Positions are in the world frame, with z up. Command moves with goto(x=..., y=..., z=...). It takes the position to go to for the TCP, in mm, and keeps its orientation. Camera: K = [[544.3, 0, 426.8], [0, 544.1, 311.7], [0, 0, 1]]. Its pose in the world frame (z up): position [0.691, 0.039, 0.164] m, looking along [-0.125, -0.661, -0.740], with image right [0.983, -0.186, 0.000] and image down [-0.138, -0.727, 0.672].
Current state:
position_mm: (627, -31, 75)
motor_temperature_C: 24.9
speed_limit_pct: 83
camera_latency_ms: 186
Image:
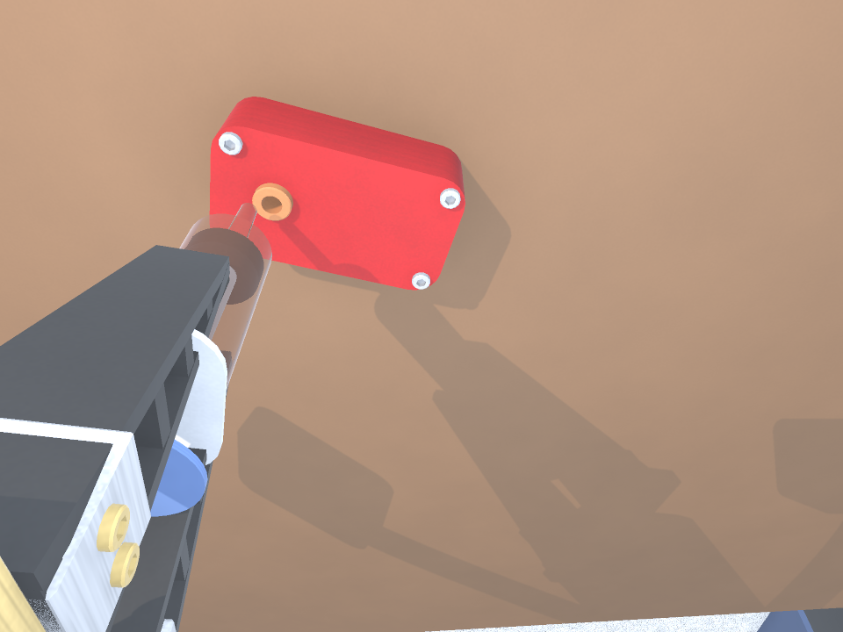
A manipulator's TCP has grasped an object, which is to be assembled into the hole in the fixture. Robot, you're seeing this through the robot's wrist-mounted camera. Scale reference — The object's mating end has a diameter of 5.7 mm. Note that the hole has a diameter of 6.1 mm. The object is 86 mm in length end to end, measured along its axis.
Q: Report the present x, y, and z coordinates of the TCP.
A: (627, -31, 75)
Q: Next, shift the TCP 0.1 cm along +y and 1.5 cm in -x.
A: goto(x=612, y=-30, z=75)
